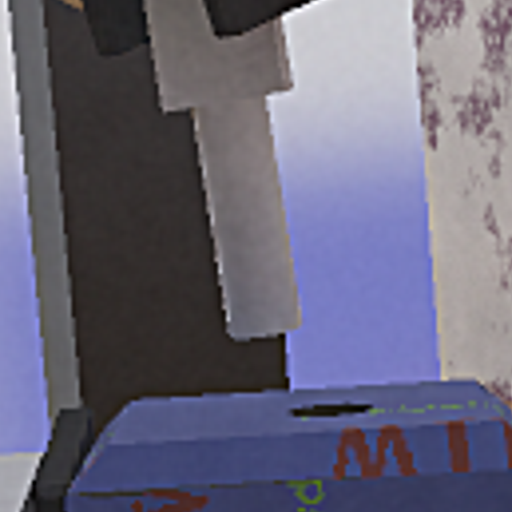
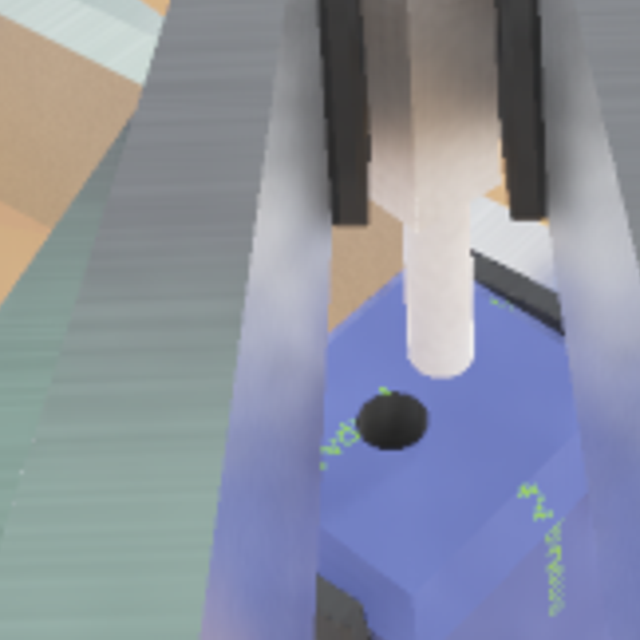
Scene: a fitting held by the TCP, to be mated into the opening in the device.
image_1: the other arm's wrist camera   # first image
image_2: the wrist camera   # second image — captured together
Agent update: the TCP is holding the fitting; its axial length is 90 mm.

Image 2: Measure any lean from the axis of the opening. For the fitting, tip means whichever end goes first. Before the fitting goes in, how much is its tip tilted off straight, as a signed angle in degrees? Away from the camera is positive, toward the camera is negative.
-5°
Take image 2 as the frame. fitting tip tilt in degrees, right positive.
-3
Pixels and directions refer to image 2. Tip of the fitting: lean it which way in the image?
Right
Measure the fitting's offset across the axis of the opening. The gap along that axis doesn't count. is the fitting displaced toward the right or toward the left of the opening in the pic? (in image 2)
toward the right
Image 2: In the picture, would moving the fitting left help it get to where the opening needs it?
Yes
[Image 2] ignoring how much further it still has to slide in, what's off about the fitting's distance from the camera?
it's too far
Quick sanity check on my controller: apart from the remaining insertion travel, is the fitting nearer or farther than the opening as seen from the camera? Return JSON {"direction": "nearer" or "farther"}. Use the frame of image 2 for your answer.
{"direction": "farther"}
